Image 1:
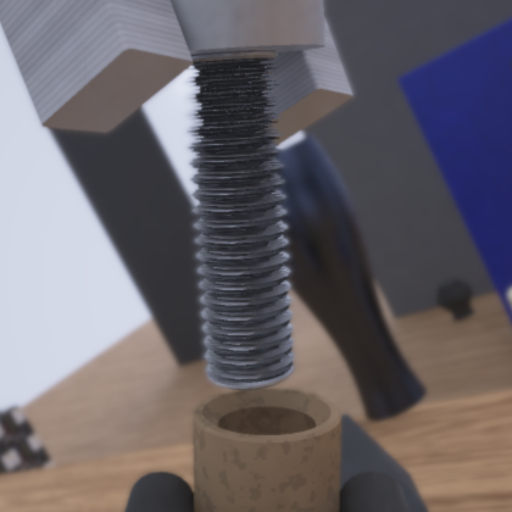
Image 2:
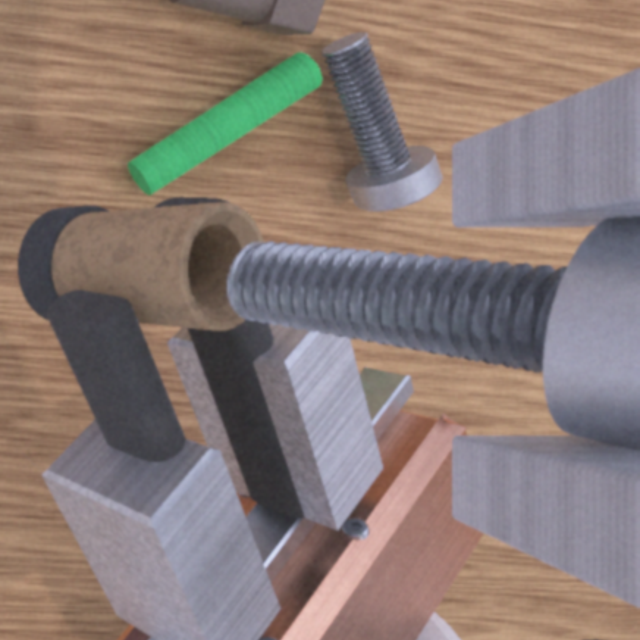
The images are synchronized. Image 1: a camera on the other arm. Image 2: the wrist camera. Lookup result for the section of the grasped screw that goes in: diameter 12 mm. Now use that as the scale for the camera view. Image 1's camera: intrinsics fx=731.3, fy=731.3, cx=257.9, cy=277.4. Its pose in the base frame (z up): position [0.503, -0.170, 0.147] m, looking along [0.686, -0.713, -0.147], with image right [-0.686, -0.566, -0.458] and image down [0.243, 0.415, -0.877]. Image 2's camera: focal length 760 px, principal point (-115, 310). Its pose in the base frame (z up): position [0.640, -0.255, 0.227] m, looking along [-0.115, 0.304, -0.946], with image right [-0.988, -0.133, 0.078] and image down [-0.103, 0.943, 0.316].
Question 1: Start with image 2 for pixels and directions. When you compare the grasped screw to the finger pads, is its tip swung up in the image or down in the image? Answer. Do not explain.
up

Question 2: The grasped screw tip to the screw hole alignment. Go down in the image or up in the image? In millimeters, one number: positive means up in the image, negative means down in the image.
+2.0

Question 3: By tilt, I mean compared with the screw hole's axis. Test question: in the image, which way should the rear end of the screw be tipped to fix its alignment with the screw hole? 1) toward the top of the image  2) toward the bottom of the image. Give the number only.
1

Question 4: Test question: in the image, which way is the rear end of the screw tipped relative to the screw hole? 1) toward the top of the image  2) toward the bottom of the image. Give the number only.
2

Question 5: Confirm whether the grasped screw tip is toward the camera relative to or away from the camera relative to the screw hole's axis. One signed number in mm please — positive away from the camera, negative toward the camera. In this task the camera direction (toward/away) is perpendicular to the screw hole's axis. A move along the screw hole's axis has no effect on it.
-1.2

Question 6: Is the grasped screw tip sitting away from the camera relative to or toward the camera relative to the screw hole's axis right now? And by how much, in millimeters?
1.2 mm toward
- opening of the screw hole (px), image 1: (266, 410)
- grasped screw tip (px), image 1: (250, 373)
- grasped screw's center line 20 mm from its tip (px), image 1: (240, 223)
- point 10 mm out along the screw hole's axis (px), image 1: (266, 338)
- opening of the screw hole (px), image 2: (226, 266)
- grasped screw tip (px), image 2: (252, 280)
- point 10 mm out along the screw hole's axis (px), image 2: (286, 267)
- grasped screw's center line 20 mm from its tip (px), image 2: (392, 298)
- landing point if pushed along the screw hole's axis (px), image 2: (220, 279)
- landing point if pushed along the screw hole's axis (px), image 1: (250, 412)
